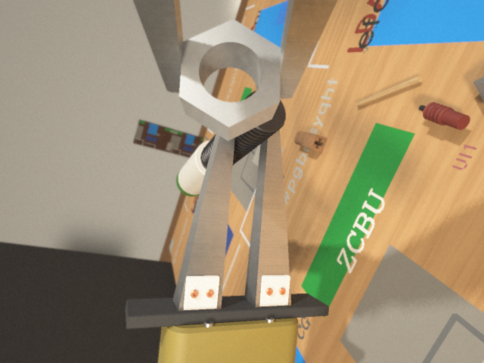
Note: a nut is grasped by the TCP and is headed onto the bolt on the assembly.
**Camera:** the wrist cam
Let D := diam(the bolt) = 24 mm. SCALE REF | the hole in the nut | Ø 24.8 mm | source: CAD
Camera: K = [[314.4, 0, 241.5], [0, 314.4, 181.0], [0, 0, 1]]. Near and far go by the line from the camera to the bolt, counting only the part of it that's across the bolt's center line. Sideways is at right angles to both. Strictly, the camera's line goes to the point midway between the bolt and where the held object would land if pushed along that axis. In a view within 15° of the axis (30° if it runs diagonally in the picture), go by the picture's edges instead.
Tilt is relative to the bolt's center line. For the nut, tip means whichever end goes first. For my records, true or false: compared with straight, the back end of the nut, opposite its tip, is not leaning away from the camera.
True
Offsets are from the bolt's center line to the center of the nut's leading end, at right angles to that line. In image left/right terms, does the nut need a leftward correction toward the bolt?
No
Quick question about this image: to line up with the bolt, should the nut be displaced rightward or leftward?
It should be displaced rightward.
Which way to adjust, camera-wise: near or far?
Far.
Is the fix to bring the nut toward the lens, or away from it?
Away from the lens, 13.7 mm.
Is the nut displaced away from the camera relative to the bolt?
No
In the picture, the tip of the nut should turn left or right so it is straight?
left
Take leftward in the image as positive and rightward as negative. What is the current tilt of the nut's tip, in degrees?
-11°
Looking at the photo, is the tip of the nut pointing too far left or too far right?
It's pointing too far right.
